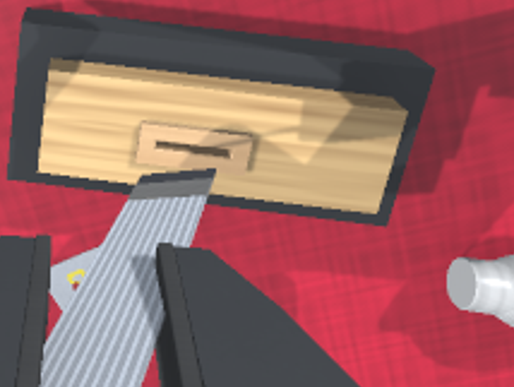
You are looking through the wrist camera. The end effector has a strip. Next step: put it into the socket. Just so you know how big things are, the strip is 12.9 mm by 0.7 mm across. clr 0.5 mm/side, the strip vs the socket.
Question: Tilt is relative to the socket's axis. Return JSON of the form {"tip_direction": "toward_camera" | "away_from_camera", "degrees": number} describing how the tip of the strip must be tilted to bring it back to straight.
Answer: {"tip_direction": "toward_camera", "degrees": 7}
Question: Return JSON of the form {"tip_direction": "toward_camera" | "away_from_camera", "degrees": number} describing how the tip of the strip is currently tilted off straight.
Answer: {"tip_direction": "away_from_camera", "degrees": 7}
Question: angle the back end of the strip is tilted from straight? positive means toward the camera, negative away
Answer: +7°
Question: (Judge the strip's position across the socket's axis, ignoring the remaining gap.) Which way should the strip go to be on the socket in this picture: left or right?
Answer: right
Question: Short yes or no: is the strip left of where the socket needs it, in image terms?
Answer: Yes
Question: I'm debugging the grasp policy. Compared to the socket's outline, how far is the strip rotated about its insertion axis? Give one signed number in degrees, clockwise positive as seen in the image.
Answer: -22°
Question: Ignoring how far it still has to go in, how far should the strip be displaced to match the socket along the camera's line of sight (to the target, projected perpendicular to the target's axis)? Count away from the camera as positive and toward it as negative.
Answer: +2 mm
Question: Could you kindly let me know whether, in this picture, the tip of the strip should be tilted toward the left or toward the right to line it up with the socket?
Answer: The tip should be tilted toward the left.
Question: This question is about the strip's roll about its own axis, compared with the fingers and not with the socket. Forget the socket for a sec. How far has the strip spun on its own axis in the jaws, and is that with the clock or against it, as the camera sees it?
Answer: 18 degrees against the clock
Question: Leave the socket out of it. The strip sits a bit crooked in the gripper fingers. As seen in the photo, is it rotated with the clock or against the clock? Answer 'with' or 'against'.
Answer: against
